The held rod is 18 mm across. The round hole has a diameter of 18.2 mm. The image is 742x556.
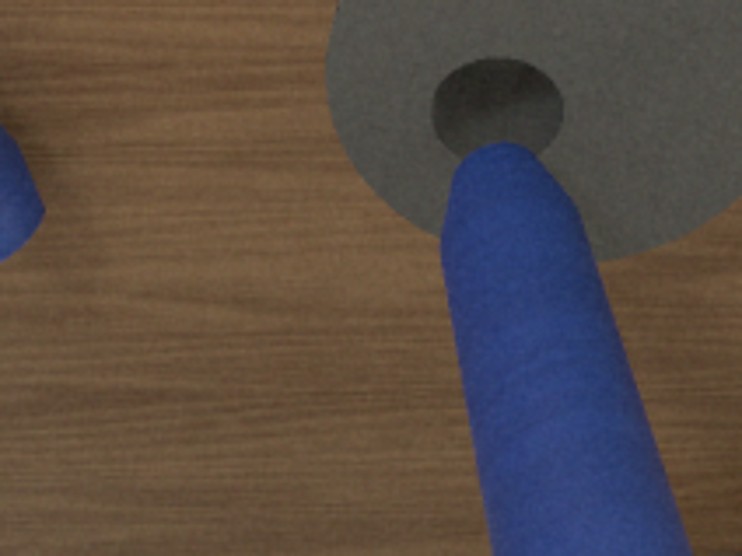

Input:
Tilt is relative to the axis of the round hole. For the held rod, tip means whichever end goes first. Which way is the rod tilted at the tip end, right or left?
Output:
Left
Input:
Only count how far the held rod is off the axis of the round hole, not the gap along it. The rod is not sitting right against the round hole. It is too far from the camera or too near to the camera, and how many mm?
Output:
Too far from the camera, by 5 mm.
